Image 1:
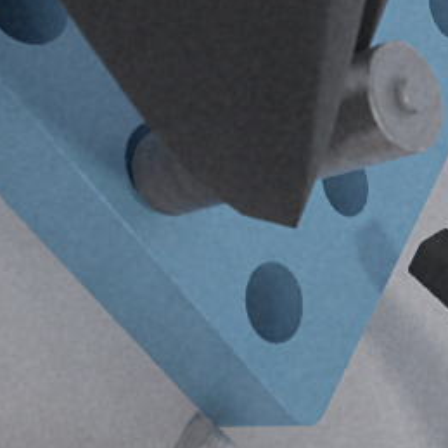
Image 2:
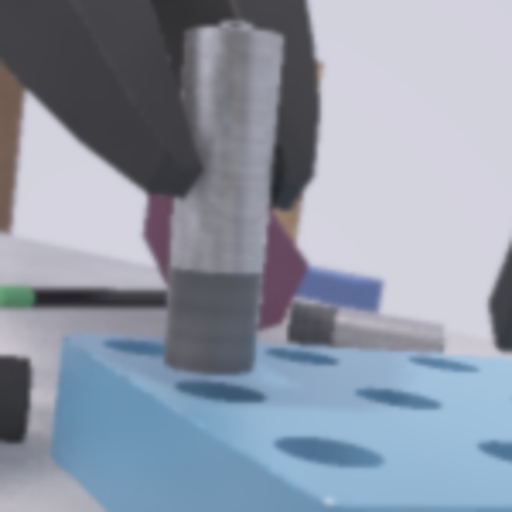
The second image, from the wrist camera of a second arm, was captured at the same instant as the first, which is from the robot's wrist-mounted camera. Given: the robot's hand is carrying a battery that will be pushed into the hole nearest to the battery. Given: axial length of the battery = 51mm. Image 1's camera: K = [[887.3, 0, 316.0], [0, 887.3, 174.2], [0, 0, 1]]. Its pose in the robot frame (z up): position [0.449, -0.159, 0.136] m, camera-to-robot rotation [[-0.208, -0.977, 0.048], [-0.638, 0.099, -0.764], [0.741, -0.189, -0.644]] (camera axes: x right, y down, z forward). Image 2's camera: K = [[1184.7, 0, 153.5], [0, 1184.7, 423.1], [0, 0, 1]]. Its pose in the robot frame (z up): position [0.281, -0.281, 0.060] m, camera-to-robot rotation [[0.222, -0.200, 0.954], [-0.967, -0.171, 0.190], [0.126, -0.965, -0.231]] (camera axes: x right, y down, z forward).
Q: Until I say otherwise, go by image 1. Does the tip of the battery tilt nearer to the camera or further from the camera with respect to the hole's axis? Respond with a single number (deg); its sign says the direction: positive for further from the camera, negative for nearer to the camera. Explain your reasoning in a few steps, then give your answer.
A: Tip at (169, 173)
50 mm back along its center line: (409, 95)
If it were straight, that would be at (423, 96)
The difference has a component of 13.4 px nearer to the camera
At about 4.41 px/mm, that's 13.4 / 4.41 = 3.0 mm
Its rear end leans asin(3.0 / 50) = 3° that way, so its tip points further from the camera
=> 3
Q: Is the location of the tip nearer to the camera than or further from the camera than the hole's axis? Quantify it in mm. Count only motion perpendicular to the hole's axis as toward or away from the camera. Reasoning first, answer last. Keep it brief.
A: Image 1: tip at (169, 173), hole at (162, 163)
Image 2: tip at (208, 367), hole at (221, 391)
Let g be the gap along the axis, d the offset away from image 1's camera, and s the offset downward in image 1
s ≈ 1.8 mm
In image 1 it looks 0.6 mm out along the axis: 0.65 g + 0.76 d - 0.01 s = 0.6
In image 2 it looks 3.4 mm out along the axis: 0.98 g - 0.2 s = 3.4
Solving: g = 3.8 mm, d = -2.5 mm
=> 2.5 mm nearer
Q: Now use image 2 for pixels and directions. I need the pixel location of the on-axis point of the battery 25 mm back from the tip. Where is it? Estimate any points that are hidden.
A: (221, 205)
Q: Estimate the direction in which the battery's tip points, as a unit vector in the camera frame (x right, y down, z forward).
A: [-0.07, 0.97, 0.21]
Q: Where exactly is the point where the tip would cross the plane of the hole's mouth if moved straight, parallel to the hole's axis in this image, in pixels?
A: (205, 391)
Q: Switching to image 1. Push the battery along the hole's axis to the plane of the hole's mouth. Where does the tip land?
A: (154, 177)
